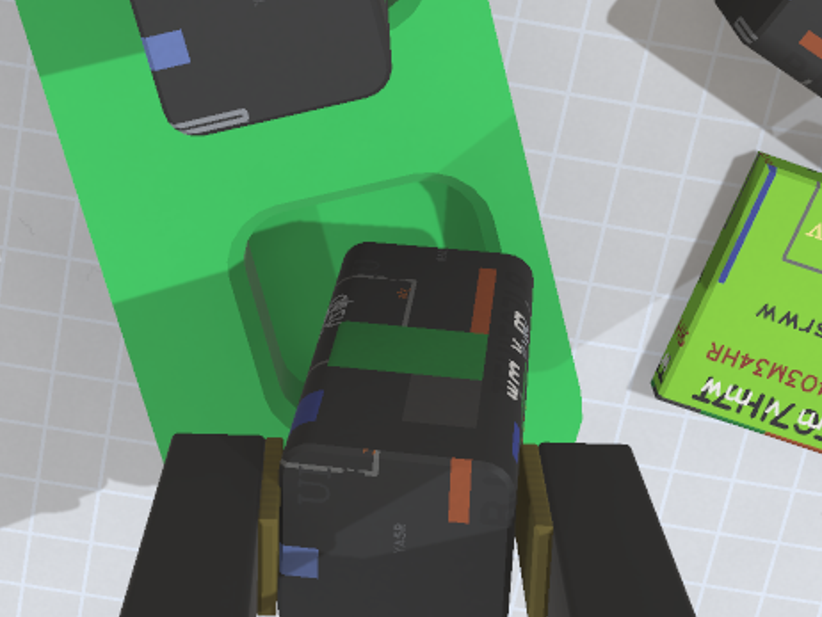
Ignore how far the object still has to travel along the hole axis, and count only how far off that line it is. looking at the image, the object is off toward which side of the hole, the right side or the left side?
the right side
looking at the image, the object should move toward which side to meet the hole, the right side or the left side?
the left side
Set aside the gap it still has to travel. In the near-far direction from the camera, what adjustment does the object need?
Move it nearer the camera.
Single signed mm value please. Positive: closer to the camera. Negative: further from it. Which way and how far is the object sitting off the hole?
-1
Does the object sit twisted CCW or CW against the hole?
It sits twisted 15° CW.
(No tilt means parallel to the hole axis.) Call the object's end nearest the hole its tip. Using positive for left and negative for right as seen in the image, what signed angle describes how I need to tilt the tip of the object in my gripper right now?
8°
